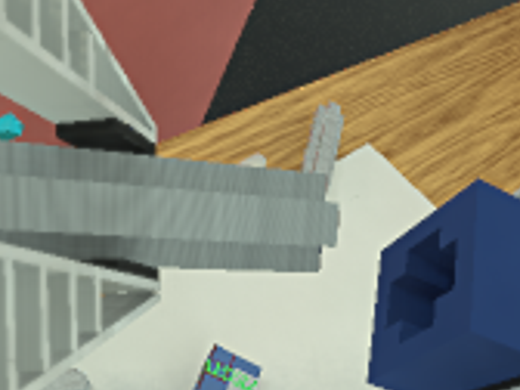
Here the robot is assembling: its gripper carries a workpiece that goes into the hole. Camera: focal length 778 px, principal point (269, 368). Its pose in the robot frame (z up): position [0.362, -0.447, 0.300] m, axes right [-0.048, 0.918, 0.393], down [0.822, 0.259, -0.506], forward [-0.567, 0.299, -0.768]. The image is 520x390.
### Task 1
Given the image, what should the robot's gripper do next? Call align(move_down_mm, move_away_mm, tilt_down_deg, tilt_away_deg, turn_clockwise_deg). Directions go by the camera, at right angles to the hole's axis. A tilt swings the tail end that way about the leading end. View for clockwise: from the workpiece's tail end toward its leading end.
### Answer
align(3.1, -12.1, -16, 12, -28)
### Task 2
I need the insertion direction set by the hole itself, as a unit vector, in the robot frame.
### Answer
[0.00, 1.00, -0.08]
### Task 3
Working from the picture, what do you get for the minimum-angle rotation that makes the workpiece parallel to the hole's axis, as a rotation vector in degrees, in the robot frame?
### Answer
[-4, -2, -20]
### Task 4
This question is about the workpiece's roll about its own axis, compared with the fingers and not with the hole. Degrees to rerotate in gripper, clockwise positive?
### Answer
-11°
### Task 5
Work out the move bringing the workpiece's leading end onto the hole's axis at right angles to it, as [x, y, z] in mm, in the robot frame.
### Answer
[11.1, 0.5, 5.7]
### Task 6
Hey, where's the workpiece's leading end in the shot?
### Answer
(314, 223)
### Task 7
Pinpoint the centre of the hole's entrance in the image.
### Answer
(419, 285)
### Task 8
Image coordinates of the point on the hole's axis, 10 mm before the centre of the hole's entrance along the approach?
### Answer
(375, 267)
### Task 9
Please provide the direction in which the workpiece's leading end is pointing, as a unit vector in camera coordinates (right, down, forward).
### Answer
[0.88, -0.03, 0.48]
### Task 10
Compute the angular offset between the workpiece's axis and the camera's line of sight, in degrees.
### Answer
59 deg
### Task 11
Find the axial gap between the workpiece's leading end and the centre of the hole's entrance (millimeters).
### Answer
19.6 mm
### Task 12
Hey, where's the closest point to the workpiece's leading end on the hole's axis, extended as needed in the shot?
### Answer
(330, 248)
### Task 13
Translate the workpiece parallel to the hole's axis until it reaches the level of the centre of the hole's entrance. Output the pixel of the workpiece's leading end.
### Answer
(398, 259)
